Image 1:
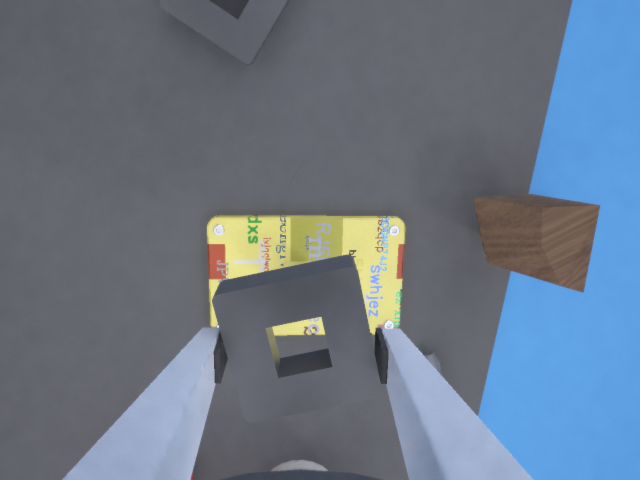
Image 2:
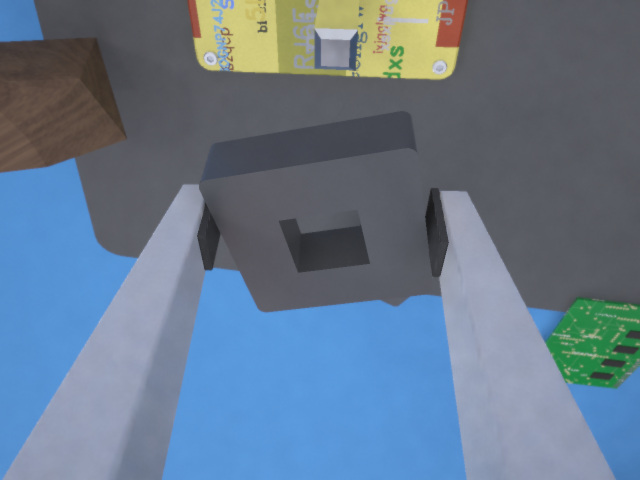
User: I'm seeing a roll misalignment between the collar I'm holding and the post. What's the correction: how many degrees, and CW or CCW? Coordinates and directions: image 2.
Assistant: 13° CW

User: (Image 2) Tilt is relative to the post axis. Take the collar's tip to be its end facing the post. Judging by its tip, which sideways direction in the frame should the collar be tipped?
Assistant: Right

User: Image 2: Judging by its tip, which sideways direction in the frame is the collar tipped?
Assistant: Left

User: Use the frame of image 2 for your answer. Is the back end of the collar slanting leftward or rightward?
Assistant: It slants rightward.

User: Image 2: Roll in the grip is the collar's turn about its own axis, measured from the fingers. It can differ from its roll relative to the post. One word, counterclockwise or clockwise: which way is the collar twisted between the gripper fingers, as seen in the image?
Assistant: counterclockwise

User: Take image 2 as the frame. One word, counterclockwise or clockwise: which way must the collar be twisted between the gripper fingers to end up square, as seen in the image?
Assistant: clockwise

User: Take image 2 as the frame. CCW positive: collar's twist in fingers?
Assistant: +13°

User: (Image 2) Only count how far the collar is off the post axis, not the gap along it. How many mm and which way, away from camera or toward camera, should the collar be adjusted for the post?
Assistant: 10.4 mm toward the camera.

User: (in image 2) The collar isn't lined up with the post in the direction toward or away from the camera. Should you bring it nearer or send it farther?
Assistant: Nearer

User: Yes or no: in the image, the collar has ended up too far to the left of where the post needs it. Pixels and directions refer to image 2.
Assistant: No
